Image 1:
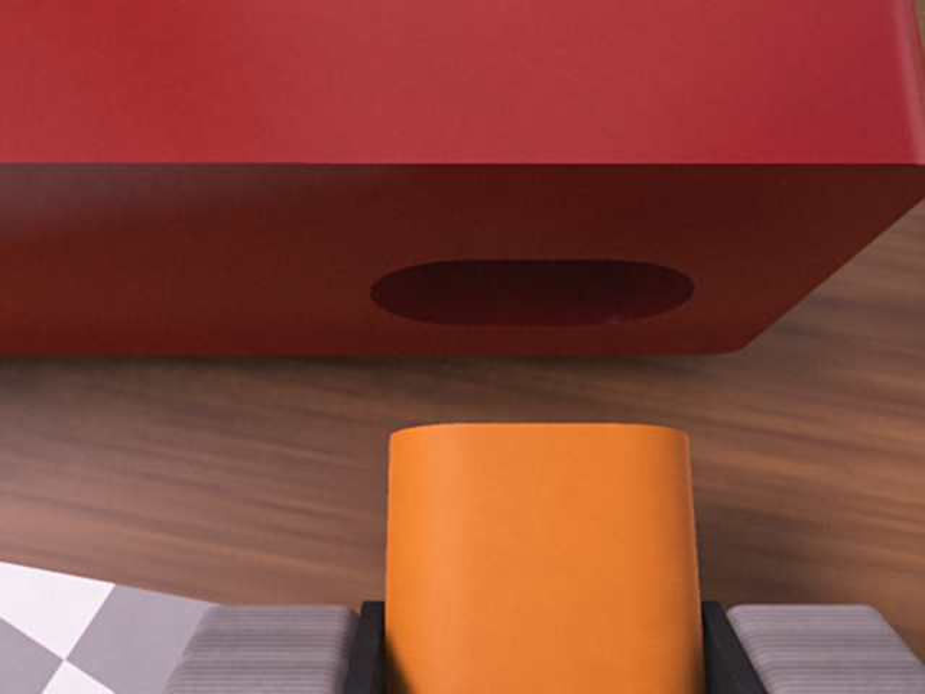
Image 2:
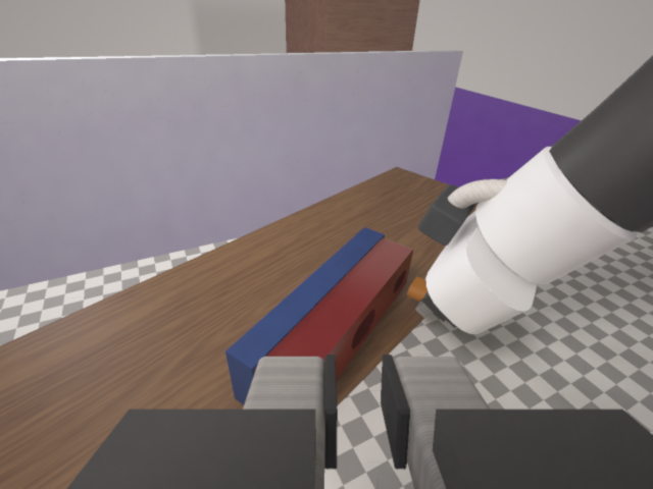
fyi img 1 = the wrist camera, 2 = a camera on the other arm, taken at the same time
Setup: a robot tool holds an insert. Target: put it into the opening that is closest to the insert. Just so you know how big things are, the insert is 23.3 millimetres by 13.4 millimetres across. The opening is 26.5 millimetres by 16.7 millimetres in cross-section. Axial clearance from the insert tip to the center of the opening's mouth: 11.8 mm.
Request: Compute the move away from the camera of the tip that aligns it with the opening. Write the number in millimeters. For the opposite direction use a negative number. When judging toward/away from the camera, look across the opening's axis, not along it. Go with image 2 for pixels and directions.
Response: 0
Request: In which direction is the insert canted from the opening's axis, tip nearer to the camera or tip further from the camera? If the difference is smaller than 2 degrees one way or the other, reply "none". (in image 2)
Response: none
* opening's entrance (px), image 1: [530, 296]
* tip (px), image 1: [537, 438]
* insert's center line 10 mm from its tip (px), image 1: [540, 570]
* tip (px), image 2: [412, 286]
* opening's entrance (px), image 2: [399, 281]
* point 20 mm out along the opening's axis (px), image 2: [421, 290]
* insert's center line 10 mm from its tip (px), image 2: [423, 291]
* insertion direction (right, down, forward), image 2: [-0.84, -0.33, 0.44]
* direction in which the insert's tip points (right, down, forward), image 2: [-0.83, -0.34, 0.44]
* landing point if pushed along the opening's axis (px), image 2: [399, 281]
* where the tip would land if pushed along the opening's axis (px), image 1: [534, 297]
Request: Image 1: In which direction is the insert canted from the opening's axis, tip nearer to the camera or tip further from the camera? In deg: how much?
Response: 0 degrees
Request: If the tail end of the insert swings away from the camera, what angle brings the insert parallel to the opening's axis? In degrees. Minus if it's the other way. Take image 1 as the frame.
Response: 0
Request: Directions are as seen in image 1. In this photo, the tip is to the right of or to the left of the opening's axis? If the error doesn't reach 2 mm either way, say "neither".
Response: neither
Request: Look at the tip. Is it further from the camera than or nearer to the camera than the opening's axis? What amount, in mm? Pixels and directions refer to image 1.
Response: 0 mm
